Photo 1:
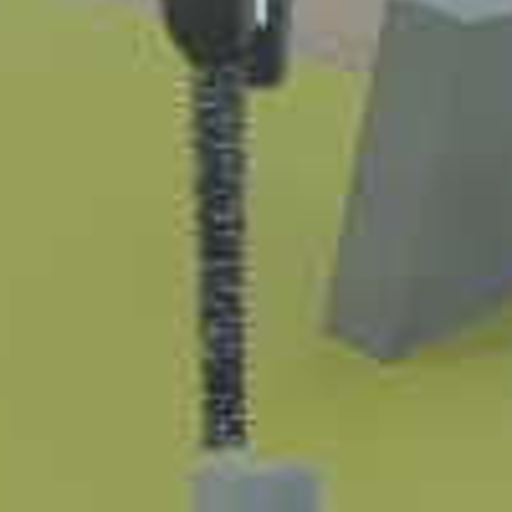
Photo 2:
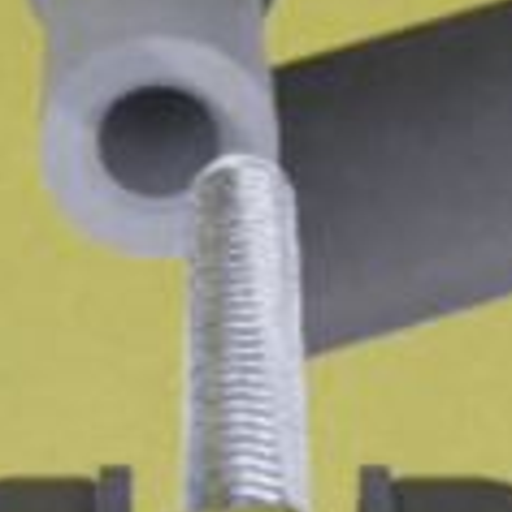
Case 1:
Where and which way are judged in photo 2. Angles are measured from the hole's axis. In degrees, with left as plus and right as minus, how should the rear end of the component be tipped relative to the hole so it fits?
-2.1°
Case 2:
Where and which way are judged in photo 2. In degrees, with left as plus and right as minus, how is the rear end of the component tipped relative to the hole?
+2.1°
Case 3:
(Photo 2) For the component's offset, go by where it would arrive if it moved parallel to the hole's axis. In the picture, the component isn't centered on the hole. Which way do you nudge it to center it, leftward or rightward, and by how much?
Leftward, 3.7 mm
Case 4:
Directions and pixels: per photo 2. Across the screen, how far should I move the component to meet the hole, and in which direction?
3.7 mm to the left
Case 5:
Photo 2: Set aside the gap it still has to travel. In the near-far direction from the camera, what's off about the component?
It's too far from the camera.
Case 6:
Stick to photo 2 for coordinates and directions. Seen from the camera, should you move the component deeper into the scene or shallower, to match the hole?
Shallower
